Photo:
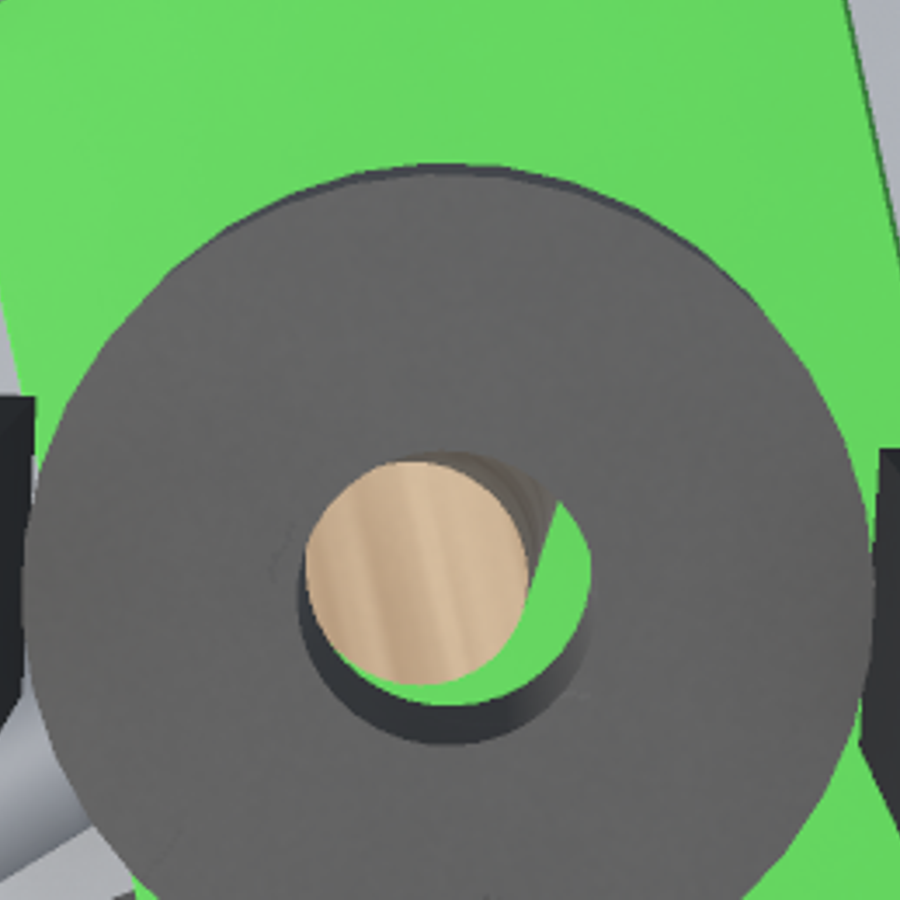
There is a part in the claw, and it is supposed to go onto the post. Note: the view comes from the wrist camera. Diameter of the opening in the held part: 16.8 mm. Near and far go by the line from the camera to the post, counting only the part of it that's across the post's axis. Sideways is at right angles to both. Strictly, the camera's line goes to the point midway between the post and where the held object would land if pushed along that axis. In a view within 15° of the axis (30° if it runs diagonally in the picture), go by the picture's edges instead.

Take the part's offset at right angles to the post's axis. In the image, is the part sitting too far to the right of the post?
Yes
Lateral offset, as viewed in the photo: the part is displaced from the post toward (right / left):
Right
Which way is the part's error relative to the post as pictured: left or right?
Right
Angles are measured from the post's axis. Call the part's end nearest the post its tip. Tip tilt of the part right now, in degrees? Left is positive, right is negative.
+6°
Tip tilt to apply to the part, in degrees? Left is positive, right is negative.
-6°
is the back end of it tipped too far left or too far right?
right
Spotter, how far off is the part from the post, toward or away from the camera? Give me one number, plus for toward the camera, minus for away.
+3.6 mm
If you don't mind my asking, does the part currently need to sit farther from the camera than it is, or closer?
farther
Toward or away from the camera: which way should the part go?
Away from the camera
